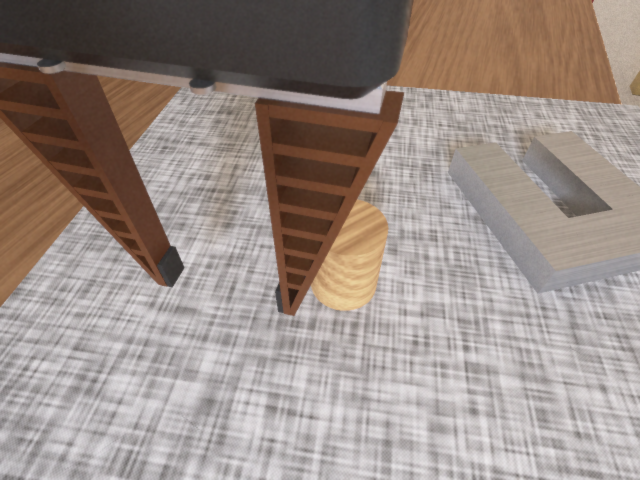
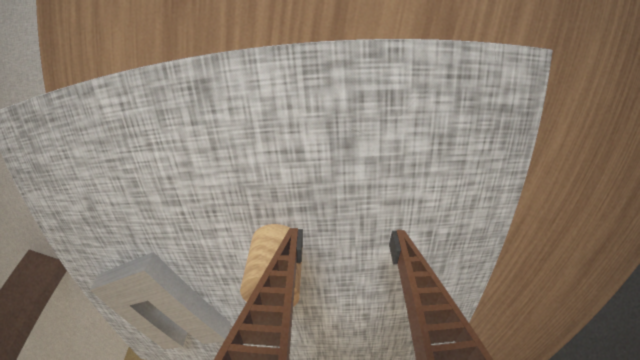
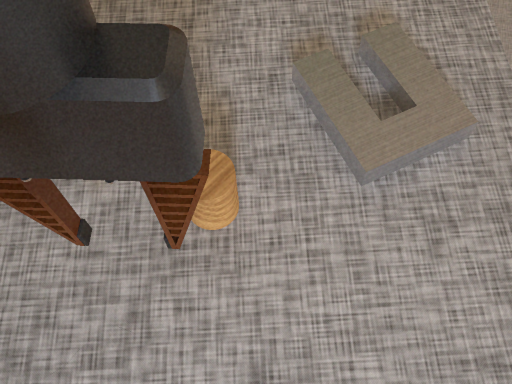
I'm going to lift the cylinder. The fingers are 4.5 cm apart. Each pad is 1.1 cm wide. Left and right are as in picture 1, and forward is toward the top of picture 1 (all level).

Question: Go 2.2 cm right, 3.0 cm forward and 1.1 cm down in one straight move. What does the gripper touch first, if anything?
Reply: The cylinder
